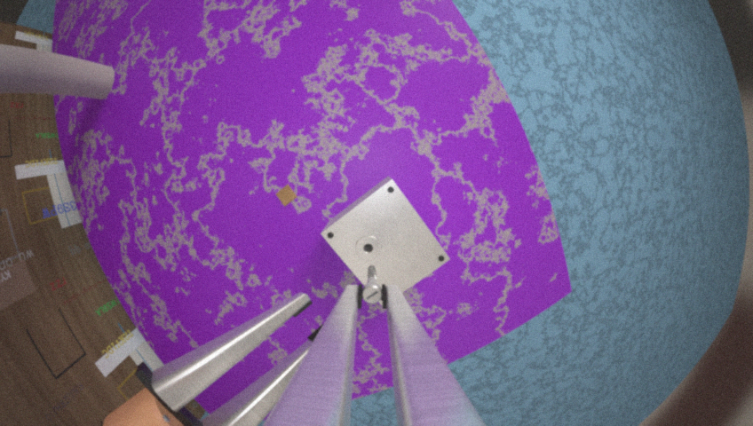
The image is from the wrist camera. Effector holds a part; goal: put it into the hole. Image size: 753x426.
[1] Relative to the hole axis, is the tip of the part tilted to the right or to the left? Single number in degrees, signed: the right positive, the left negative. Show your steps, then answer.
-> Tip at [371, 269]
30 mm back along its center line: [371, 287]
If it were straight, that would be at [371, 288]
The difference has a component of 0.3 px to the right
At about 1.69 px/mm, that's 0.3 / 1.69 = 0.2 mm
Its tail end leans asin(0.2 / 30) = 0° that way
=> 0
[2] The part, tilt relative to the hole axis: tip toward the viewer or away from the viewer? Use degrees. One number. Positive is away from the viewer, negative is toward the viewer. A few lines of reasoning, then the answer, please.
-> If it were straight, the part would be seen about 23° from end-on
It's seen about 22° from end-on
Its tail end leans 23 - 22 = 1° toward the viewer, so its tip points away from the viewer
=> 1
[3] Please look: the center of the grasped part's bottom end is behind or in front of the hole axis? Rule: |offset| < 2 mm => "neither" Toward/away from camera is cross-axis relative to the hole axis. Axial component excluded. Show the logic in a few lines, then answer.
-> Tip at [371, 269], hole at [368, 248]
Gap along the axis ≈ 23.8 mm
Pushed straight in, it lands at [371, 257]
Its miss has a component of 8.8 px away from the viewer
Scale that way ≈ 1.22 px/mm
Offset = 8.8 / 1.22 = 7.2 mm
=> Behind
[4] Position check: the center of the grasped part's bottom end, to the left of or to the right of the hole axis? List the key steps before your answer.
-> Tip at [371, 269], hole at [368, 248]
Gap along the axis ≈ 23.8 mm
Pushed straight in, it lands at [371, 257]
Its miss has a component of 3.9 px to the right
Scale that way ≈ 1.29 px/mm
Offset = 3.9 / 1.29 = 3.0 mm
=> Right
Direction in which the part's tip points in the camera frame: [-0.02, -0.18, 0.98]
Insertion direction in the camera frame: [-0.01, -0.19, 0.98]
